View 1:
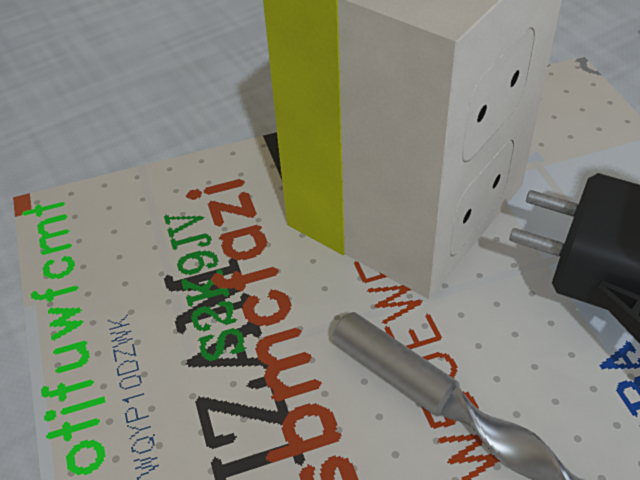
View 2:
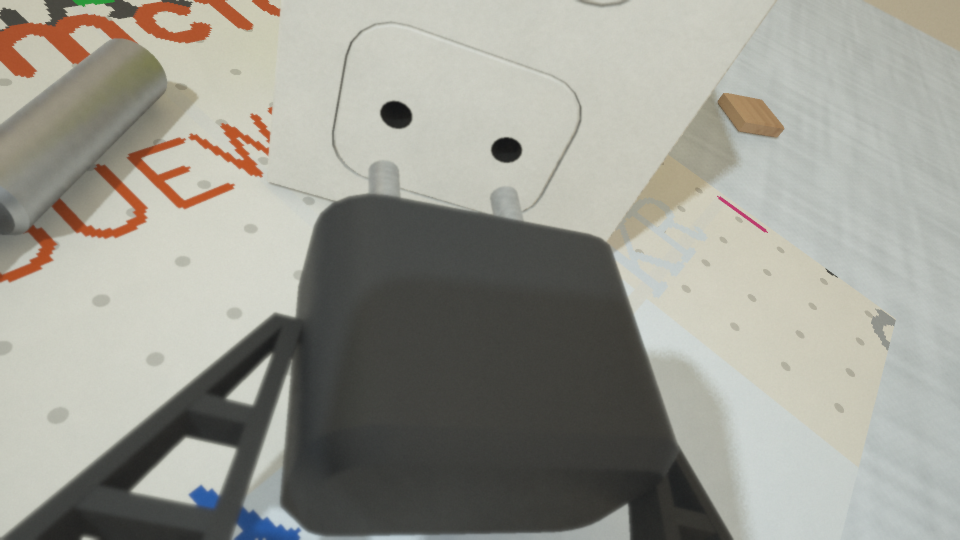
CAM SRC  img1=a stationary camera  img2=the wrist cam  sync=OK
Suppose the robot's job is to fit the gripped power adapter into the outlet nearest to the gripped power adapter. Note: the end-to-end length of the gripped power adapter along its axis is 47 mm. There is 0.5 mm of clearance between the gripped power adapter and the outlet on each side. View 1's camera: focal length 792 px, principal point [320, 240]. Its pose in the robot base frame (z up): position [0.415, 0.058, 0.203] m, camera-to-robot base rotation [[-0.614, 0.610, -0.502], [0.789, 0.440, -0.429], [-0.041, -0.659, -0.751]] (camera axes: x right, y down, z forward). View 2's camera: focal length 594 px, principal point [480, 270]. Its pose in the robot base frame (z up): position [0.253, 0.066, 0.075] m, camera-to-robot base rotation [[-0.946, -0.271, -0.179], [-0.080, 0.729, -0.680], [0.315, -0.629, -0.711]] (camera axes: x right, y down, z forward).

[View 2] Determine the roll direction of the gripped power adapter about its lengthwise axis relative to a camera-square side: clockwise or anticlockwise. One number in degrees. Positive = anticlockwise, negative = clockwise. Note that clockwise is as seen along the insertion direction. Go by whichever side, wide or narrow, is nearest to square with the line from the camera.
-24.4

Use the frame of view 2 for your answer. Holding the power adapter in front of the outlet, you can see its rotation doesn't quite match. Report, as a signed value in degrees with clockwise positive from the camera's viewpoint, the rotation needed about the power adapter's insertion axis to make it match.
-3.3 degrees

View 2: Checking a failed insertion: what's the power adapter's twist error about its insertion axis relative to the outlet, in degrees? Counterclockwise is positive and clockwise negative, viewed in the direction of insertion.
-3.3°

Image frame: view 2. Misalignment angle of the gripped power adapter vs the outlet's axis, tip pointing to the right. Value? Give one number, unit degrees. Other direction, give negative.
-11.4

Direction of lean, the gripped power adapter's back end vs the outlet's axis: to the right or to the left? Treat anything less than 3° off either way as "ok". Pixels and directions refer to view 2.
right

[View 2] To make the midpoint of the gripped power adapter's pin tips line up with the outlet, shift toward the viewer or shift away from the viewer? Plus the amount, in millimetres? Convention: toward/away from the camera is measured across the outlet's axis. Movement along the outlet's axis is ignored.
0 mm

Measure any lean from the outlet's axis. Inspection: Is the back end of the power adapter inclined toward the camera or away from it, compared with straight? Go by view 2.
The back end is inclined 2.7° away from the camera.

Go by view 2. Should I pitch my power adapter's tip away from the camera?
Yes.
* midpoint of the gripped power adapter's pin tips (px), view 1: [519, 214]
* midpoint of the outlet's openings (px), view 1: [482, 198]
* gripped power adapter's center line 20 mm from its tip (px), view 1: [582, 233]
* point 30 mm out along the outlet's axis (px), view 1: [568, 238]
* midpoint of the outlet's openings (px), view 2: [452, 133]
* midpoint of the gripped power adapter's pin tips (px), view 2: [445, 182]
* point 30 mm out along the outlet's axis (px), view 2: [429, 265]
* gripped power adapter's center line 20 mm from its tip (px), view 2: [459, 289]
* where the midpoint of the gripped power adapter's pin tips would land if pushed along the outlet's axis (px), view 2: [454, 132]
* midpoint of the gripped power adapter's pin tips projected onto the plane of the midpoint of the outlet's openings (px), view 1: [482, 197]

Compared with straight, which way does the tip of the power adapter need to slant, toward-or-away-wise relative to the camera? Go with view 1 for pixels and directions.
Away from the camera

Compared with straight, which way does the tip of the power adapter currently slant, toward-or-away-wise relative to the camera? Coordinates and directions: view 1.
Toward the camera
